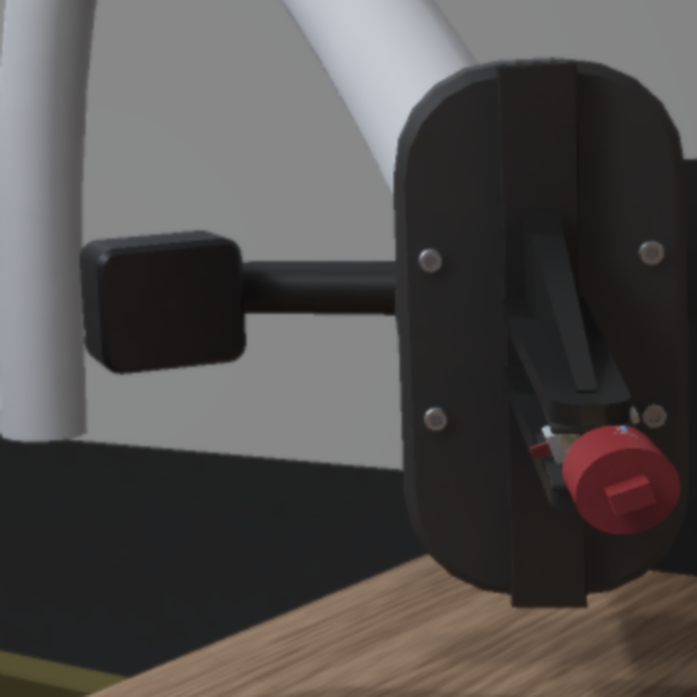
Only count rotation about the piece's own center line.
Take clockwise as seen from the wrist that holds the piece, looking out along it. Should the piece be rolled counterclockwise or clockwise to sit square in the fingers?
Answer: counterclockwise
